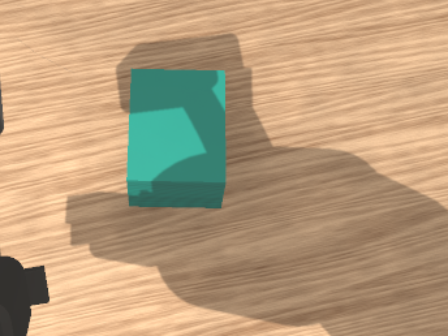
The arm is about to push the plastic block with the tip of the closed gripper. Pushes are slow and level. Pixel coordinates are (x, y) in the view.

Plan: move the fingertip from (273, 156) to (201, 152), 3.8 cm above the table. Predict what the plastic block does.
It slides, and turns clockwise by about 15° (seen from above).
